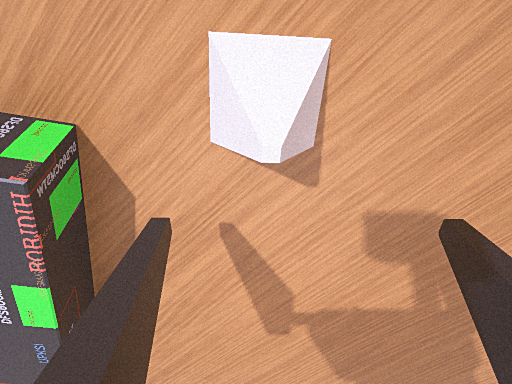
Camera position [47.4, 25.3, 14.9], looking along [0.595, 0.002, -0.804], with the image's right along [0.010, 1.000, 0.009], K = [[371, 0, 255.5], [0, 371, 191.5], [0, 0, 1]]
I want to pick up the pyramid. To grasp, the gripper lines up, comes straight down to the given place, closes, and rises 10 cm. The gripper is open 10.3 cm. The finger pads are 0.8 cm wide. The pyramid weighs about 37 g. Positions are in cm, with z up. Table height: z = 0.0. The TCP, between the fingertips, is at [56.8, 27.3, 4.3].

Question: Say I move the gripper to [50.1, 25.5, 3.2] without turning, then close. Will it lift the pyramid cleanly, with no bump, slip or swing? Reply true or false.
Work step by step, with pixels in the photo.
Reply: Open fingertips: [84, 27] and [432, 31]
Their height above the table: 3.2 cm
Way in: clear.
Between the pads: nothing. They close 1.8 cm to the side of it.
Answer: false

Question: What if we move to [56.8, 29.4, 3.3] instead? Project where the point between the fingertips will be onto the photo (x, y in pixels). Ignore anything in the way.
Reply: [356, 207]

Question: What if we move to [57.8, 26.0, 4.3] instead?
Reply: [273, 244]

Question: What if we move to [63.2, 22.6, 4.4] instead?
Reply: [200, 327]
